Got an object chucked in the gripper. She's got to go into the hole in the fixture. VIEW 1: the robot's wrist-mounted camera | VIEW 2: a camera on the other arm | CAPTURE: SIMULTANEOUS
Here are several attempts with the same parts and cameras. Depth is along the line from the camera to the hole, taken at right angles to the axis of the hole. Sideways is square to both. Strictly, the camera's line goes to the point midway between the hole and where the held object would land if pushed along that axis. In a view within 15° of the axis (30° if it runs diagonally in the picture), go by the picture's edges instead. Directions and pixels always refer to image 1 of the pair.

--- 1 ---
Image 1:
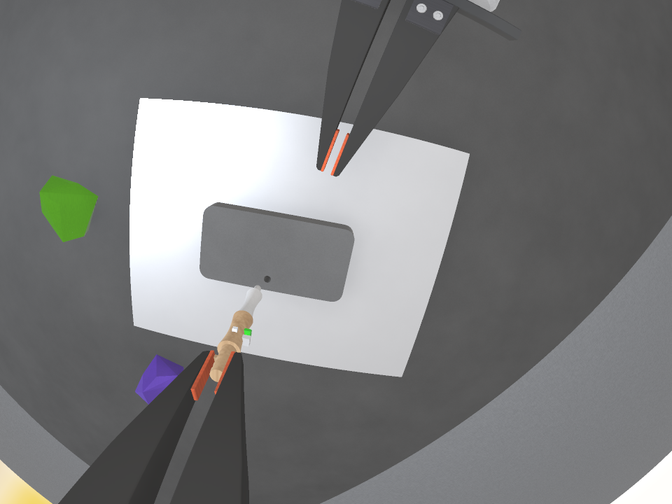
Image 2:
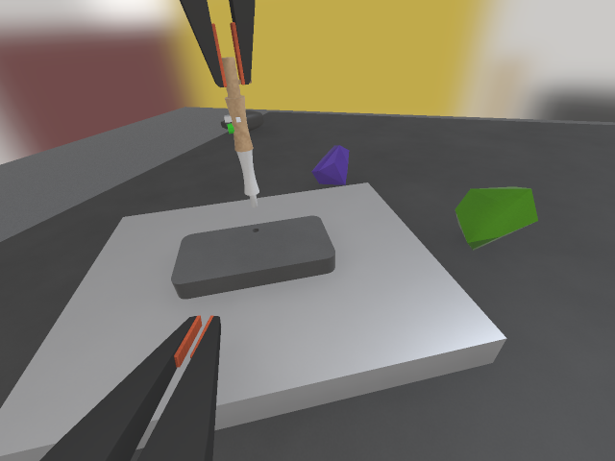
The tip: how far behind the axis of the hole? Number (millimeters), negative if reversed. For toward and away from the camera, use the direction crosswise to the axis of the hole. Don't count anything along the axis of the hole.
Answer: -2
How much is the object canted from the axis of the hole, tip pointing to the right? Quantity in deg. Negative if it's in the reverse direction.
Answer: 0.0
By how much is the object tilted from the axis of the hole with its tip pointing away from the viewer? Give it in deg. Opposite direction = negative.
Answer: 0.0
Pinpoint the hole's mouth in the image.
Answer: (267, 279)
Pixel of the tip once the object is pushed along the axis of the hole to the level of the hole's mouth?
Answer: (264, 275)

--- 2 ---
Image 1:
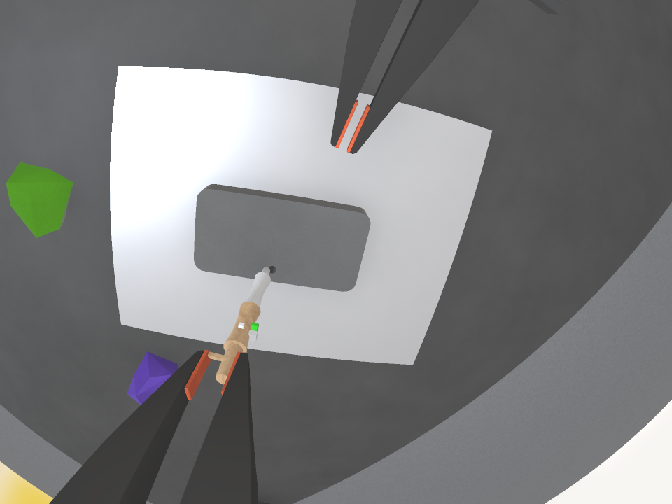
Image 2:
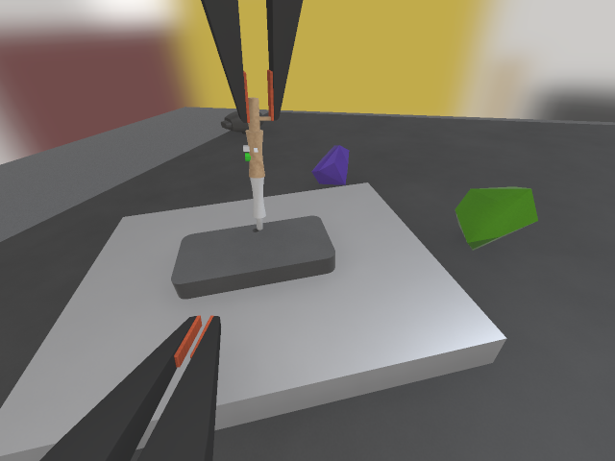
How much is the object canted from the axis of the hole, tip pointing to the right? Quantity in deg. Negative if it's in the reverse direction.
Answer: 5.5
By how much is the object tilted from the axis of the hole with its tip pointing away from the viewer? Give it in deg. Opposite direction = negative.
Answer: -6.4
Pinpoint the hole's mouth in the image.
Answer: (272, 269)
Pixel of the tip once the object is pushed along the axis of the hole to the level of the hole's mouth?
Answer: (266, 269)

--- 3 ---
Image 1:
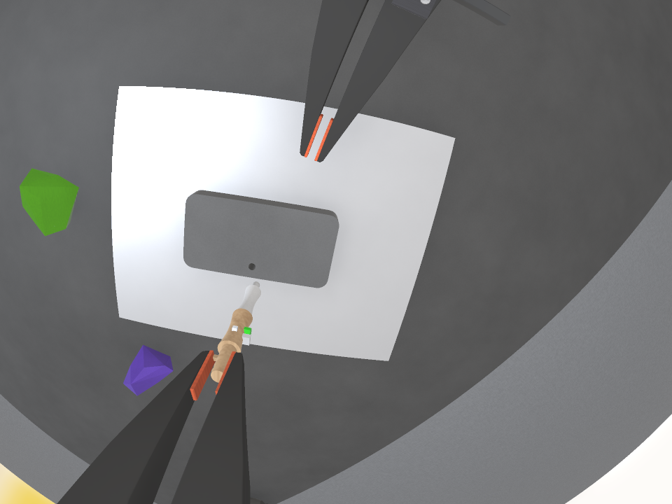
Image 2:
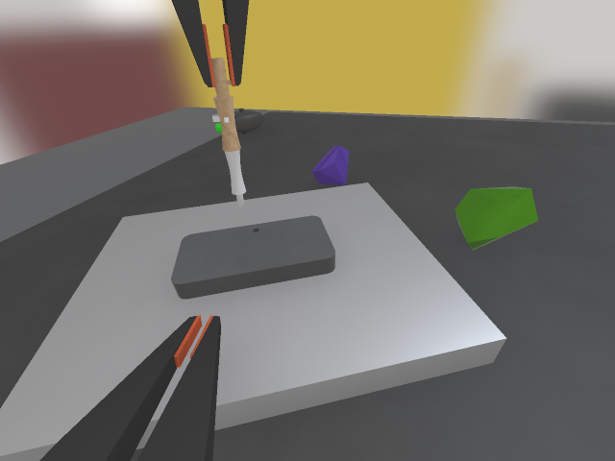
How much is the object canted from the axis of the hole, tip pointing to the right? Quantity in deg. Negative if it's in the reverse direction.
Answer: 2.6
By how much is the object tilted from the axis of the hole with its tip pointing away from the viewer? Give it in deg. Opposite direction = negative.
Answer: 0.2
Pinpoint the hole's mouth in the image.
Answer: (251, 266)
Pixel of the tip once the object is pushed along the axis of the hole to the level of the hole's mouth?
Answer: (261, 270)

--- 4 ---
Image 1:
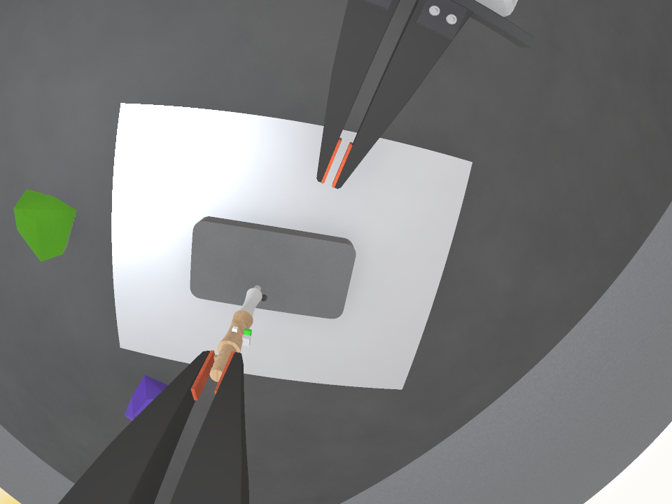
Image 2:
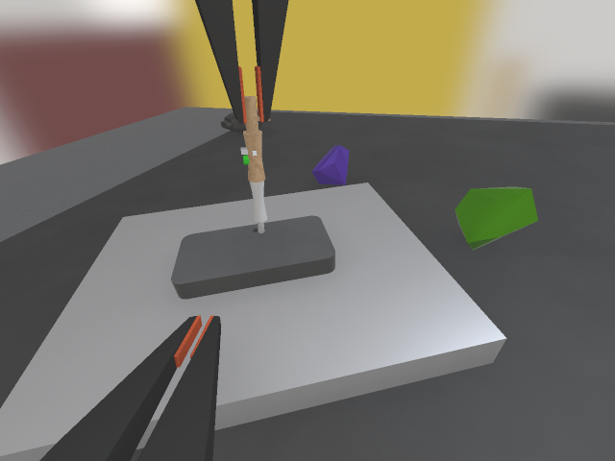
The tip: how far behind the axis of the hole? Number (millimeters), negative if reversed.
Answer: -6
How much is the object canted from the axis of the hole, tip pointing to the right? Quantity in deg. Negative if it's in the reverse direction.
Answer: 4.0
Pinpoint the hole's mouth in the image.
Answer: (263, 297)
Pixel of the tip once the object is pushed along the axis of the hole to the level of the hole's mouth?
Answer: (258, 286)

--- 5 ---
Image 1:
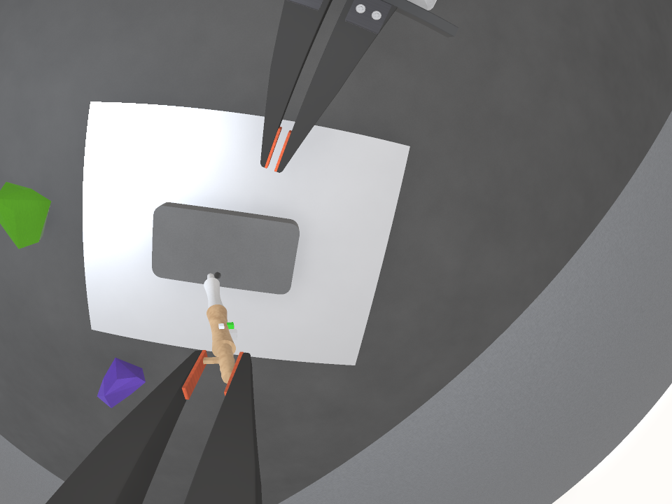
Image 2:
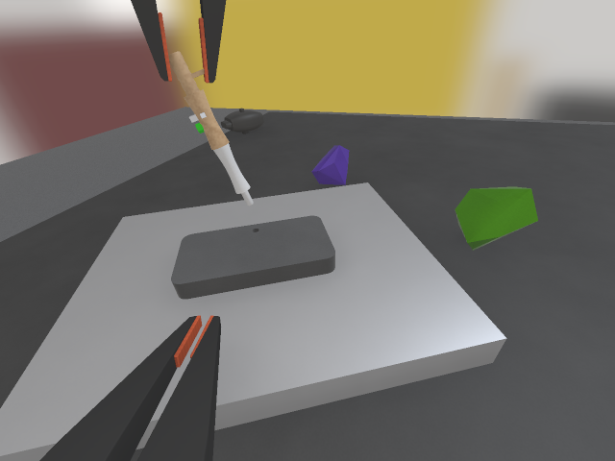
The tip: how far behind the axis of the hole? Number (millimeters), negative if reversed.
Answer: -9
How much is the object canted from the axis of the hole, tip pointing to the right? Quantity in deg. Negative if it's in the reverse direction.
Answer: -16.1
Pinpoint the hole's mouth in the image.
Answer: (217, 275)
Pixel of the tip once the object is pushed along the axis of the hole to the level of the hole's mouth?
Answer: (217, 260)
